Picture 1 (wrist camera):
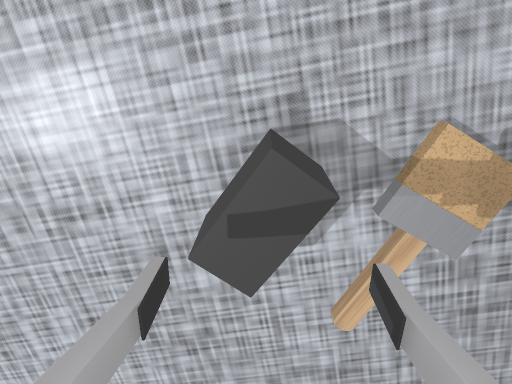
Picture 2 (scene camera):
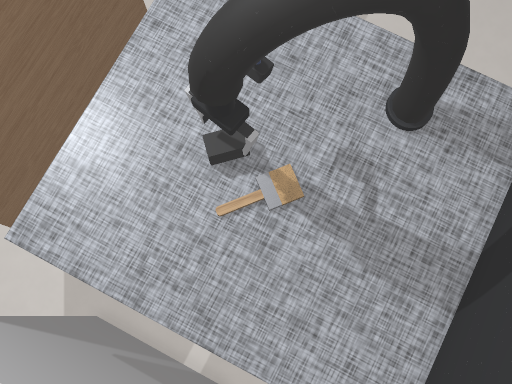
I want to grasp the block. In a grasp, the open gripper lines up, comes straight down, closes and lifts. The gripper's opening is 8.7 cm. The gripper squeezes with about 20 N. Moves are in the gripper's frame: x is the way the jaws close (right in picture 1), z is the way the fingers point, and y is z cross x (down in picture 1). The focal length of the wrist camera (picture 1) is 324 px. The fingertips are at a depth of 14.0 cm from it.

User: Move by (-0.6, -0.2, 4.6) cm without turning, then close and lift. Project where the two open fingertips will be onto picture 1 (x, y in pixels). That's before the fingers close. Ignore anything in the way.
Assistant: (180, 219) and (335, 224)

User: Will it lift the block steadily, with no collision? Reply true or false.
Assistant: true
